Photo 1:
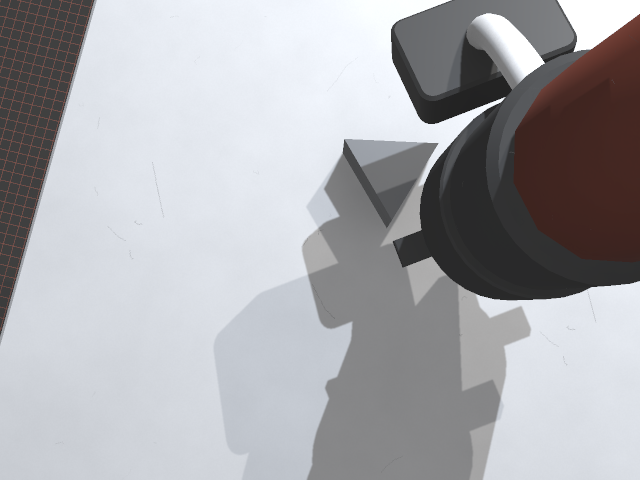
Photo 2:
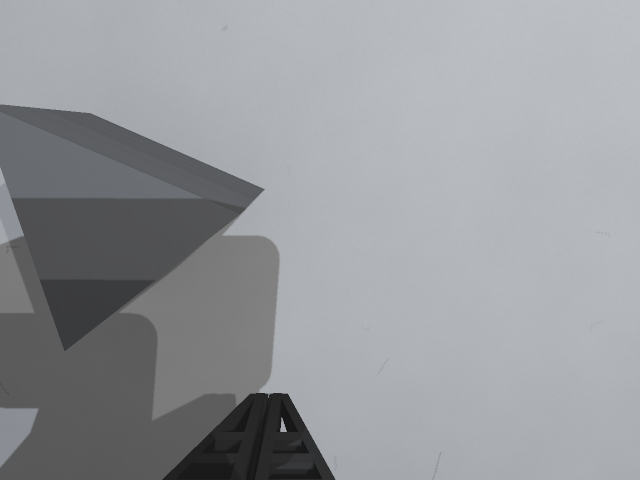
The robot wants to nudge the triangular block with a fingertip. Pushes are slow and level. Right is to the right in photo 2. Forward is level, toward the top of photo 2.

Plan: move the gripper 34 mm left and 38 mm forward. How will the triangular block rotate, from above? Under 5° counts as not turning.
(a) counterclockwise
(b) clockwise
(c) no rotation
b

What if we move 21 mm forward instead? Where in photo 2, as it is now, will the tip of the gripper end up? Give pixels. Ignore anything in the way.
[268, 318]

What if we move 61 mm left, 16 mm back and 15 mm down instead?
[59, 416]
